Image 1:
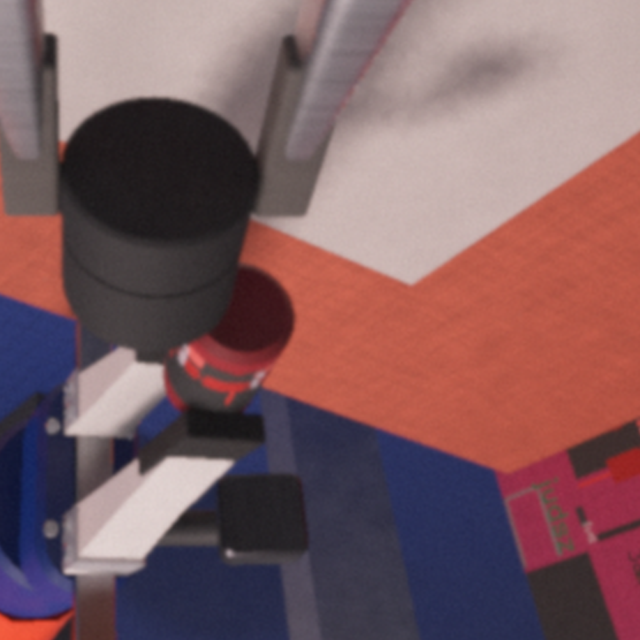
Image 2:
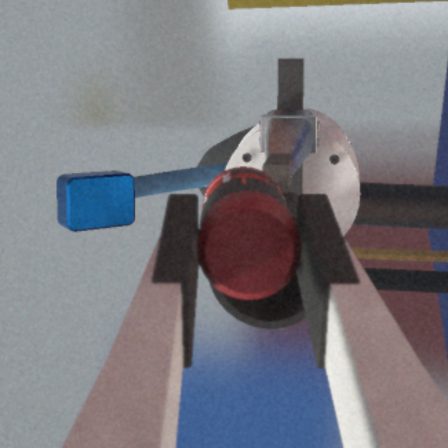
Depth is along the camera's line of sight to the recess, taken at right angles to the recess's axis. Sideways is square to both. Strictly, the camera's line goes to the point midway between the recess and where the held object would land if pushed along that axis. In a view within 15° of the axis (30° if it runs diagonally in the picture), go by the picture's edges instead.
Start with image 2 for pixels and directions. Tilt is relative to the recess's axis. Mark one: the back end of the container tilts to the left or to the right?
right
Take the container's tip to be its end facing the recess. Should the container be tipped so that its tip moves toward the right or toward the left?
Its tip should move toward the right.
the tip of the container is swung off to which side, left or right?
left
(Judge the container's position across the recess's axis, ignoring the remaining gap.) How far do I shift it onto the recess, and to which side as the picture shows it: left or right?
13.7 mm to the right
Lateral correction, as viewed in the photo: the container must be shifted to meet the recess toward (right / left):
Right
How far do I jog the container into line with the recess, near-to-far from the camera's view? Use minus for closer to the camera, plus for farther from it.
+15.6 mm
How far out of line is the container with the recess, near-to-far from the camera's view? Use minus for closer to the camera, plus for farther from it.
-15.6 mm
